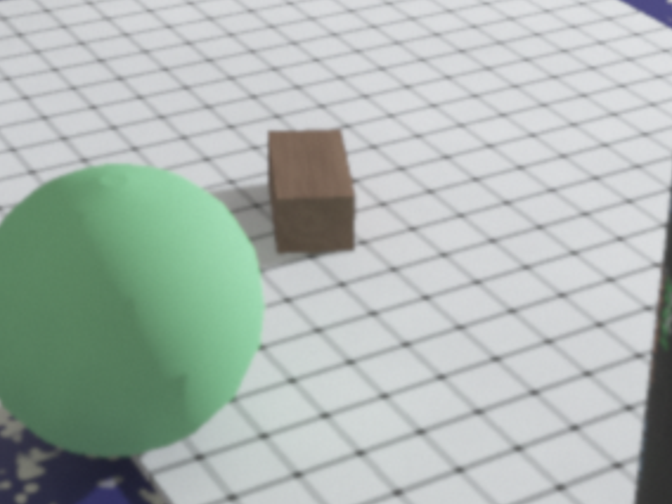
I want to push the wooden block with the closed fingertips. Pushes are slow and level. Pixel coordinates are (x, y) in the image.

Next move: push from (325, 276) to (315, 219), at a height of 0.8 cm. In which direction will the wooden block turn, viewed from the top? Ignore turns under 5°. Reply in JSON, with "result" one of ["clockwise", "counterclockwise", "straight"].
{"result": "straight"}
